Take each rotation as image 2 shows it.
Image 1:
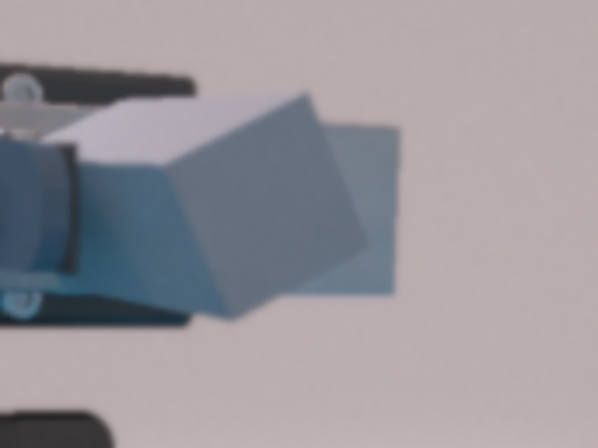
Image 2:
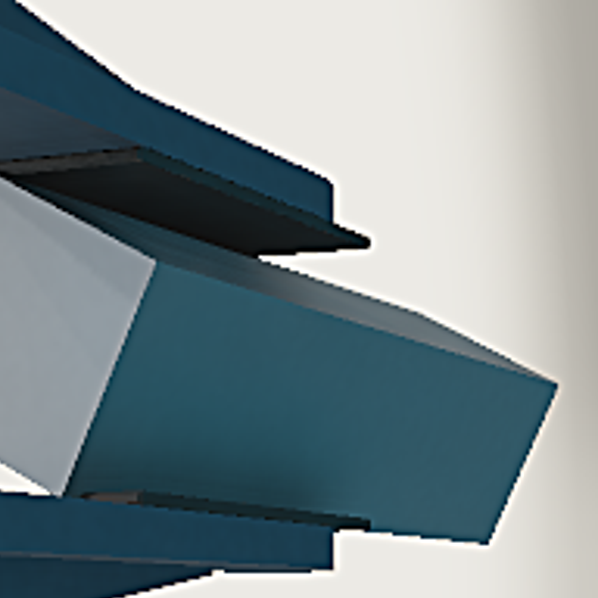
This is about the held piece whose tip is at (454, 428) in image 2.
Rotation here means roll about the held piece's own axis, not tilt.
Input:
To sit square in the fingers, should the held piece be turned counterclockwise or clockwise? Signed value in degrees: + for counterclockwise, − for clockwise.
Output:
27
